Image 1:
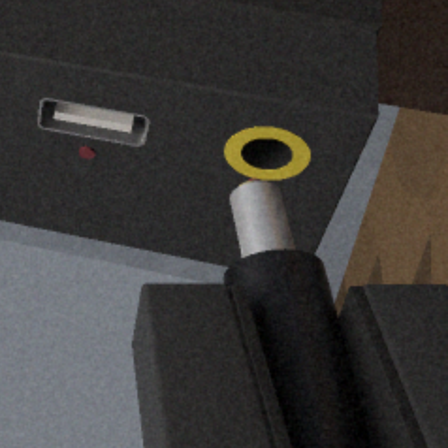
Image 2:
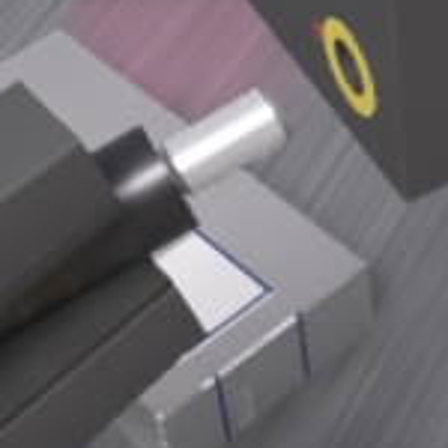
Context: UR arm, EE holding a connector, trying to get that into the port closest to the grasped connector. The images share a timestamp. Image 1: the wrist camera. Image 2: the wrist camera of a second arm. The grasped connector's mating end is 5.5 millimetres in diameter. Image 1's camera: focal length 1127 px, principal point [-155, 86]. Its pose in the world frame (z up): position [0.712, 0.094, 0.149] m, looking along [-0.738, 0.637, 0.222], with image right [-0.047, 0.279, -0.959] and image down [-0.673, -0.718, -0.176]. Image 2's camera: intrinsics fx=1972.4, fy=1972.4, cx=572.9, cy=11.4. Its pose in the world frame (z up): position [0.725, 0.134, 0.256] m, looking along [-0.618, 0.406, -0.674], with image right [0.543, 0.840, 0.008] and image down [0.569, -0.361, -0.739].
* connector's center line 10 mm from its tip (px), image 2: [180, 168]

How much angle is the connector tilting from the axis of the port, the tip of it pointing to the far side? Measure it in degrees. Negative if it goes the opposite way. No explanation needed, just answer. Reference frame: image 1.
-5.3

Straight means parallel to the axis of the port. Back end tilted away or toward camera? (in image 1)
away
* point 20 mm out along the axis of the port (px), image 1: [259, 292]
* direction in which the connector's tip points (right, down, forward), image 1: [0.04, -0.77, 0.64]
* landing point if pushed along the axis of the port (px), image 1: [257, 133]
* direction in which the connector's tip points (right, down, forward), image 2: [0.84, -0.50, 0.20]
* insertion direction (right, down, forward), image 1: [0.28, -0.72, 0.64]
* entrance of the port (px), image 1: [266, 153]
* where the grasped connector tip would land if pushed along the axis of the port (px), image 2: [365, 74]

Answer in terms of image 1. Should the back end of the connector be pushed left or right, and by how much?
Left, 13.2°

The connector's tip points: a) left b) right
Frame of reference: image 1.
a

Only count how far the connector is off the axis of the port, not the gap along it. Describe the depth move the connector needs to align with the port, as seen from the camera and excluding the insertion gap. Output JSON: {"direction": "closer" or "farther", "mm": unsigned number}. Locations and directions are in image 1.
{"direction": "farther", "mm": 3.6}
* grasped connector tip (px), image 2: [280, 110]
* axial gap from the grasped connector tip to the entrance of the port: 8.6 mm
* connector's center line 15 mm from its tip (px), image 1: [281, 307]
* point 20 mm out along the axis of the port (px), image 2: [147, 151]
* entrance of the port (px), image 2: [349, 67]
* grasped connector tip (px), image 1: [253, 189]

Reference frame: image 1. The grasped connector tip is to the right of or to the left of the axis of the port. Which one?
left
